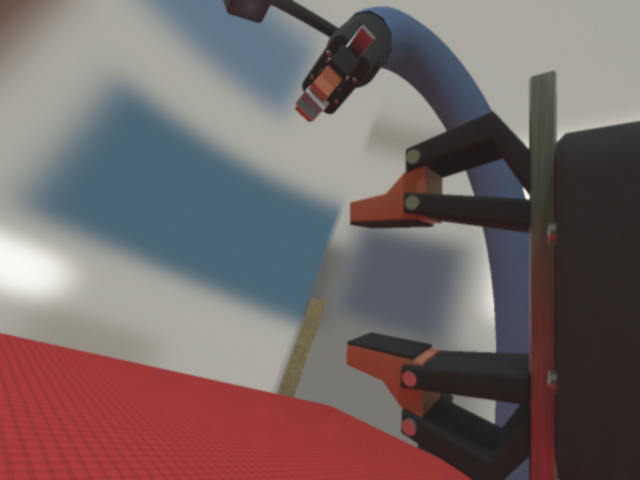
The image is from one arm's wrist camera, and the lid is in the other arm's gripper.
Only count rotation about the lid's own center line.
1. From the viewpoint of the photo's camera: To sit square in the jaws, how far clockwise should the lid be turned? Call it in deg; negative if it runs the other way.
-3.3
